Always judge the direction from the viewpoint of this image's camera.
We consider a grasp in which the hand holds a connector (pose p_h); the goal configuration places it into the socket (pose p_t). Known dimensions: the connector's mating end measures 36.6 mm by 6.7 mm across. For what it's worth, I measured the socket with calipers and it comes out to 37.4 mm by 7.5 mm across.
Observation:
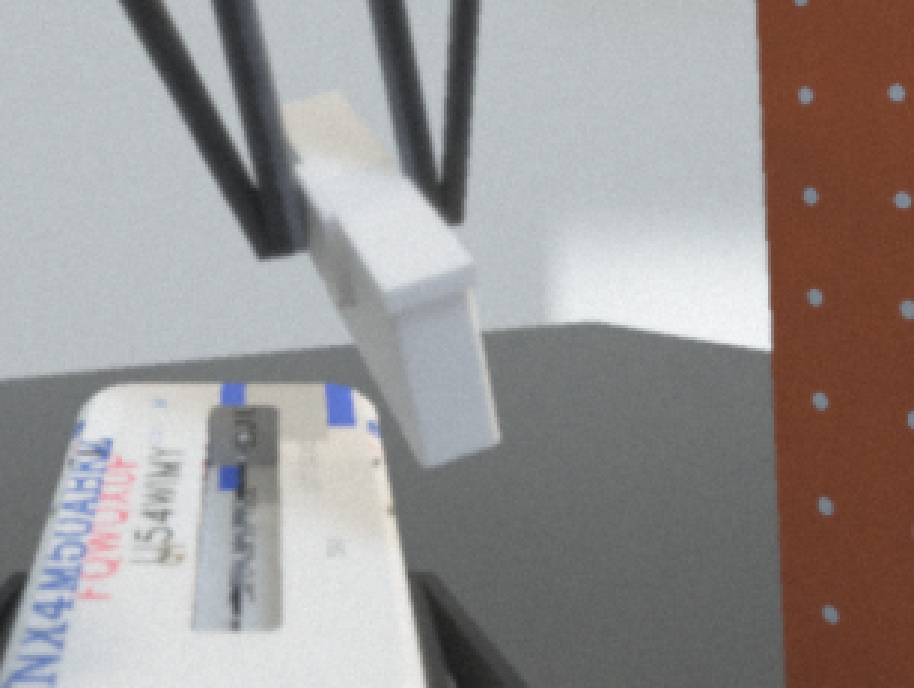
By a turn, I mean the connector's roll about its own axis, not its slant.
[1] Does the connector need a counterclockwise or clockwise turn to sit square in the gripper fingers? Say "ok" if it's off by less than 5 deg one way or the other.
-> clockwise
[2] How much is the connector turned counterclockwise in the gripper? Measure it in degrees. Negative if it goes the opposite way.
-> 14
